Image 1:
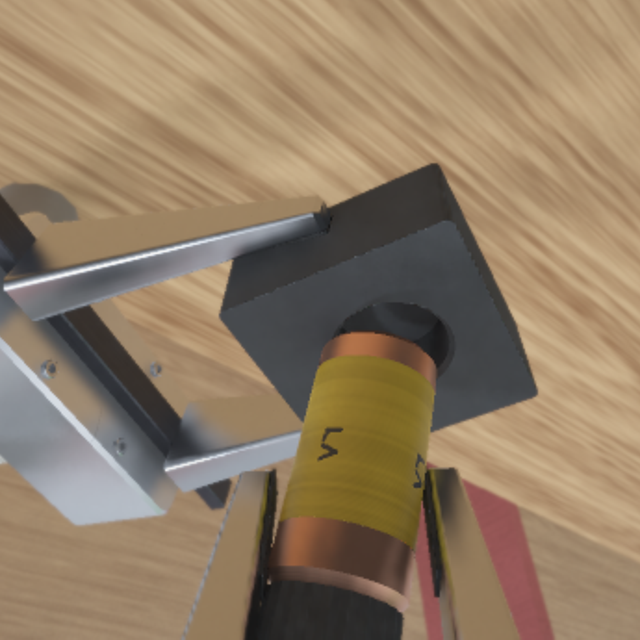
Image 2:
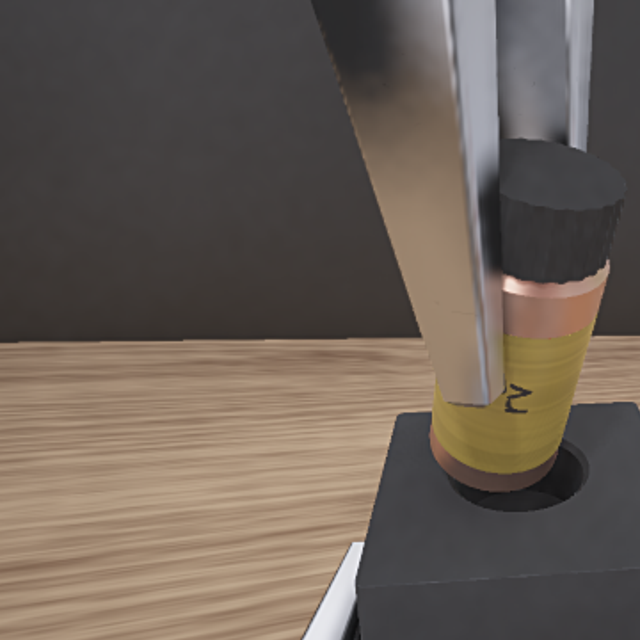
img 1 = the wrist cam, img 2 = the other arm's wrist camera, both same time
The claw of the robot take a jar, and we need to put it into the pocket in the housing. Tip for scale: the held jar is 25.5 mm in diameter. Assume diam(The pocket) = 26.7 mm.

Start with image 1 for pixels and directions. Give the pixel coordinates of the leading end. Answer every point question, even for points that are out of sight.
[380, 356]

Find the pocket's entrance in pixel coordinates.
[392, 350]

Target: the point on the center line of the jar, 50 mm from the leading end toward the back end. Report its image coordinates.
[331, 617]

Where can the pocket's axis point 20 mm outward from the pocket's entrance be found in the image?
[398, 419]

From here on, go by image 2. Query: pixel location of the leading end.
[493, 444]

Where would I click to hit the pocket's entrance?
[518, 467]

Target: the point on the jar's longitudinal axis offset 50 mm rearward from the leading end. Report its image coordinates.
[536, 228]

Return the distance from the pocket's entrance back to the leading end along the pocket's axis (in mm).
6.2 mm

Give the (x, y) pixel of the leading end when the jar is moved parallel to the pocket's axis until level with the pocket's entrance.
[494, 471]

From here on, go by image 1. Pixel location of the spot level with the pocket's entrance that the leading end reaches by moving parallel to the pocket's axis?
[379, 337]

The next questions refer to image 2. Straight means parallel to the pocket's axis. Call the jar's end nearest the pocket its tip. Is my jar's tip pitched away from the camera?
Yes.

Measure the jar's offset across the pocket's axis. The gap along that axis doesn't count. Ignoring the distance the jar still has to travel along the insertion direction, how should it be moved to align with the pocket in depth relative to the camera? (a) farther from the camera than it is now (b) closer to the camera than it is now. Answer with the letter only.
a

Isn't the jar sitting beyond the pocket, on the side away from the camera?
No

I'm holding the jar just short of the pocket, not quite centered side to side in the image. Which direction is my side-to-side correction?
Rightward.

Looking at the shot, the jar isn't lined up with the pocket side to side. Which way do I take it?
Right

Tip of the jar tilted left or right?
Left

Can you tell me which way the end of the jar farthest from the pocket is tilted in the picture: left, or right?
Right
